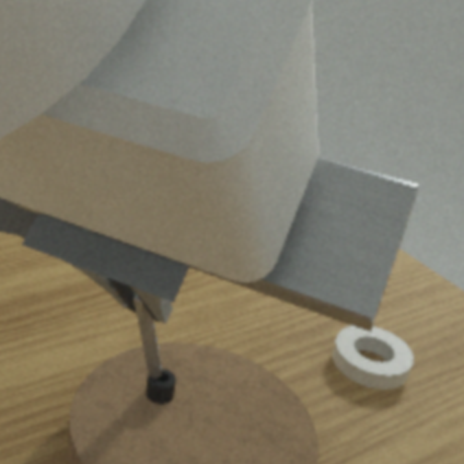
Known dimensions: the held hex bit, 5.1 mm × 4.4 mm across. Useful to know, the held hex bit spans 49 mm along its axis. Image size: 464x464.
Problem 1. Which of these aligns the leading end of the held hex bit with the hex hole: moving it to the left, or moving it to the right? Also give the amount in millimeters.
2.4 mm right
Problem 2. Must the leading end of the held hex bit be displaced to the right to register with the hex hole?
yes
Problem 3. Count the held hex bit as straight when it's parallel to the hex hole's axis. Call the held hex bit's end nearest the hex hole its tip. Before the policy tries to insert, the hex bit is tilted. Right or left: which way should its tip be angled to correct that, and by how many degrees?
Left, 8 degrees
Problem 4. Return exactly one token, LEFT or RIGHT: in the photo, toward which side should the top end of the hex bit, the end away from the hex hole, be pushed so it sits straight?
RIGHT
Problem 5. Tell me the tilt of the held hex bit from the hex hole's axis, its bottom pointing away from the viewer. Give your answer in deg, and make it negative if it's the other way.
26
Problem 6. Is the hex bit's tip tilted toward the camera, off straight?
No.
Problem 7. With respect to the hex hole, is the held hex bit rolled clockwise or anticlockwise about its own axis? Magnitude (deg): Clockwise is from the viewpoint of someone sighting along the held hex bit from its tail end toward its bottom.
Unclear from this view: somewhere between 10° clockwise and 38° anticlockwise. I'd look again from closer, or from another side.
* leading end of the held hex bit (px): [155, 371]
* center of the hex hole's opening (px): [162, 377]
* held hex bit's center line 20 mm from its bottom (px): [150, 342]
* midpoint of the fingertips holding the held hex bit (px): [148, 309]
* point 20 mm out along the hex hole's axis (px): [169, 326]
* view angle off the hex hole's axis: 50°
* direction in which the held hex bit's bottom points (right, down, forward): [0.08, 0.63, 0.77]
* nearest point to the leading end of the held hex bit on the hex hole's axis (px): [162, 374]
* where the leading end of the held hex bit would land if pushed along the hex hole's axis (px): [154, 374]
